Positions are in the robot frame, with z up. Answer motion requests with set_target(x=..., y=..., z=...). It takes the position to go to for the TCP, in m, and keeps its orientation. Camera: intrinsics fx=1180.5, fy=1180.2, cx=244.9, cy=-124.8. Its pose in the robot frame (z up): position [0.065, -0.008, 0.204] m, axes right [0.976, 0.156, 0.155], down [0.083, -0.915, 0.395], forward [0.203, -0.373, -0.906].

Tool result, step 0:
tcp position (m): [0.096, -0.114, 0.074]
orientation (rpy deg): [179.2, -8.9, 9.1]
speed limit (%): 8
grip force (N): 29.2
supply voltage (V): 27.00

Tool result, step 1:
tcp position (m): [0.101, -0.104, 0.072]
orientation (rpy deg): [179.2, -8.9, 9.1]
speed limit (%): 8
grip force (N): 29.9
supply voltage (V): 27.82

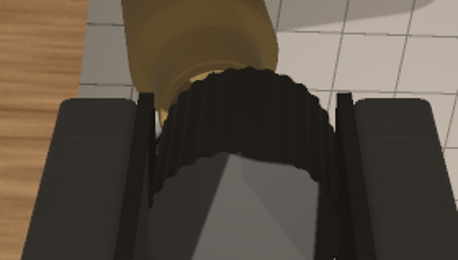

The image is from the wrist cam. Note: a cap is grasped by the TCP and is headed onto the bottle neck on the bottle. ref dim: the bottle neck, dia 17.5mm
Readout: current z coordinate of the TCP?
0.072 m

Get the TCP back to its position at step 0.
set_target(x=0.096, y=-0.114, z=0.074)

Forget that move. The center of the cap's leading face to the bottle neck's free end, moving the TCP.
set_target(x=0.098, y=-0.107, z=0.061)

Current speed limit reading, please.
8%
